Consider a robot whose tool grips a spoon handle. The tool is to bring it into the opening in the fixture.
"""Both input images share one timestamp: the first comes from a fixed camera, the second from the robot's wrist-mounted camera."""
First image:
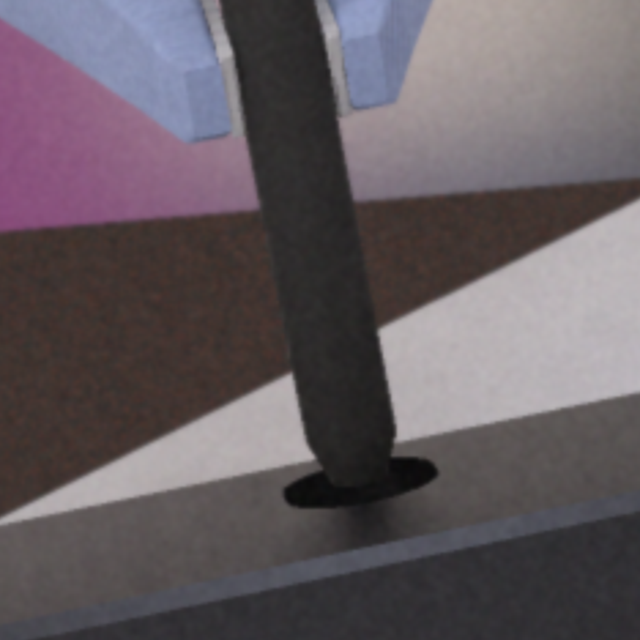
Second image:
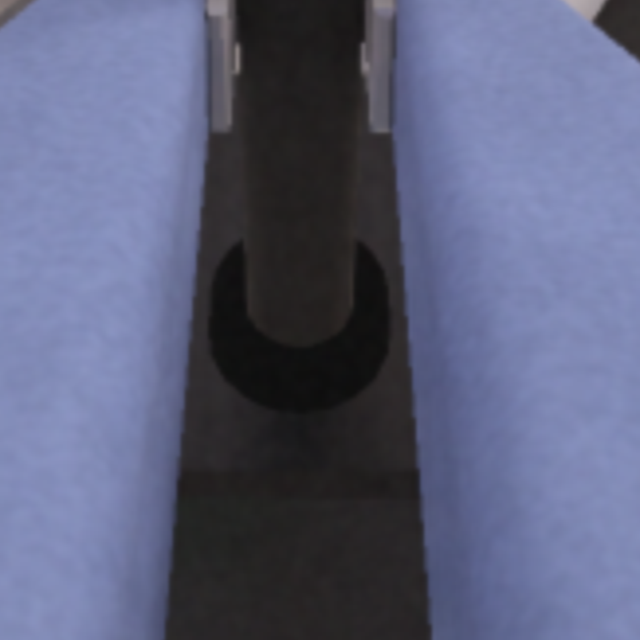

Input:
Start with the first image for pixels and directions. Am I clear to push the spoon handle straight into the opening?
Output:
Yes. It's lined up and straight, so guide it straight in.
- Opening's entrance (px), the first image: [360, 482]
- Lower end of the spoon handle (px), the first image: [359, 477]
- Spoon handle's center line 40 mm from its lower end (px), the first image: [277, 53]
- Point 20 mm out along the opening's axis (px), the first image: [319, 274]
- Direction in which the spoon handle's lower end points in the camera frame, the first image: [0.17, 0.95, 0.26]
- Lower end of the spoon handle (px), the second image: [299, 308]
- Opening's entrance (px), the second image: [299, 312]
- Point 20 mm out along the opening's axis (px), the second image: [300, 159]
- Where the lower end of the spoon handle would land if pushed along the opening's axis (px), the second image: [299, 312]
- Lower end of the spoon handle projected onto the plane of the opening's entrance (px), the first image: [360, 482]
